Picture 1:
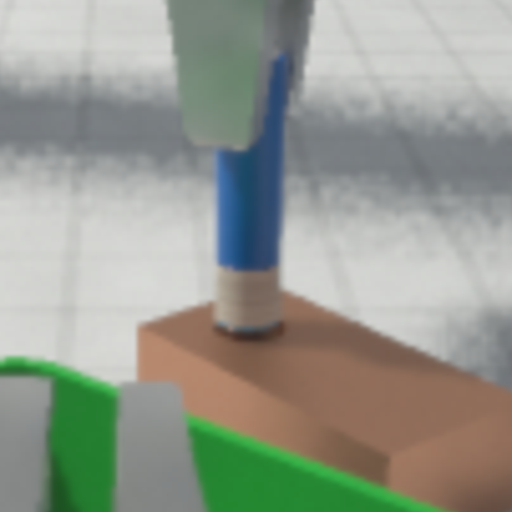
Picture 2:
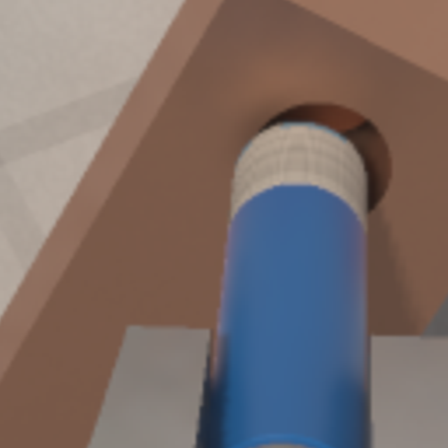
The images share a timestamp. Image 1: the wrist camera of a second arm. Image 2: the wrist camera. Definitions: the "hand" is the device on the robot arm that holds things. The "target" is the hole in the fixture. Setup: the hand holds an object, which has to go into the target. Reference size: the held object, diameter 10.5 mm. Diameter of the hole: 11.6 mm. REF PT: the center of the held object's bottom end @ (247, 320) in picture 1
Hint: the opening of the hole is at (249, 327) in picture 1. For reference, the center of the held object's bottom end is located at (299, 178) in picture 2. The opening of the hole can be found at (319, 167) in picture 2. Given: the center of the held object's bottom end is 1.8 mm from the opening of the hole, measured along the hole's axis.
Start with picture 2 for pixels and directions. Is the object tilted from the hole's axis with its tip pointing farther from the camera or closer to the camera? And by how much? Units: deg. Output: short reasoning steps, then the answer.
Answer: Tip at (299, 178)
30 mm back along its center line: (289, 385)
If it were straight, that would be at (287, 390)
The difference has a component of 5.6 px closer to the camera
At about 12.38 px/mm, that's 5.6 / 12.38 = 0.5 mm
Its back end leans asin(0.5 / 30) = 1° that way, so its tip points farther from the camera
Answer: farther, 1°

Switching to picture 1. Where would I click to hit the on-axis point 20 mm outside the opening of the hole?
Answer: (253, 210)

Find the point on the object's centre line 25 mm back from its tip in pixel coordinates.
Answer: (249, 171)

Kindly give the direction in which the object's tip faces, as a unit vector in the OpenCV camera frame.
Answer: [0.01, 0.95, 0.32]

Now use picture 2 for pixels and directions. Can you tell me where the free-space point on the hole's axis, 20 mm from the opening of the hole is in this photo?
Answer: (313, 298)

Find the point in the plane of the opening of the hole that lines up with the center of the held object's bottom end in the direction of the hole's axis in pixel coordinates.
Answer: (300, 168)

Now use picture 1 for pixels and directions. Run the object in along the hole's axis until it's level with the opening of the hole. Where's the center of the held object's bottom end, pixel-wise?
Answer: (247, 330)
